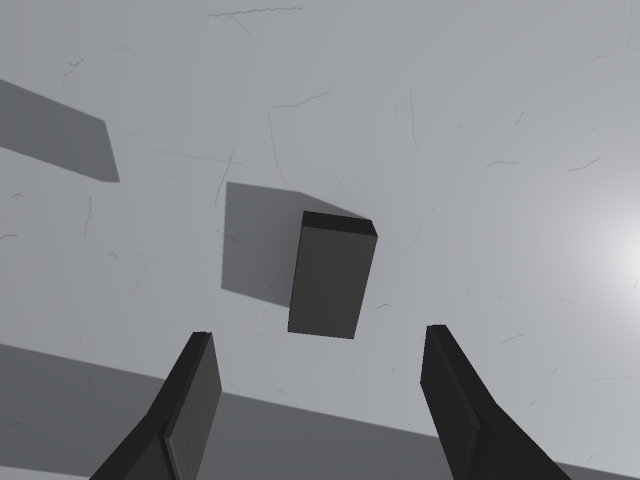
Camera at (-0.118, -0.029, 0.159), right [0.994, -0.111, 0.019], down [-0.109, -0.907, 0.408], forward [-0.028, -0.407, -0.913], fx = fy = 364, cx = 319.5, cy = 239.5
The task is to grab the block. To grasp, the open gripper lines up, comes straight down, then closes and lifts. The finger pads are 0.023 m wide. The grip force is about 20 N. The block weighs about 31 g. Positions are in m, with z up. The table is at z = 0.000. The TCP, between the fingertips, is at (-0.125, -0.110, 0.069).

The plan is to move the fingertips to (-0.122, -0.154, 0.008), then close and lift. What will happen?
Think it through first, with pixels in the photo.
Open fingertips: (270, 341) and (395, 337)
Their height above the table: 0.008 m
Way in: clear.
The fingers overlap it by 0.012 m from their tips.
They only catch its edge, so the first finger pushes it aside.
Answer: A finger catches its edge, and pushes it aside.

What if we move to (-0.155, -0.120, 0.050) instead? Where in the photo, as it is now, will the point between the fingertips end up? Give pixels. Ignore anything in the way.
(244, 349)

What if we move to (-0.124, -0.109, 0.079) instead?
(322, 377)
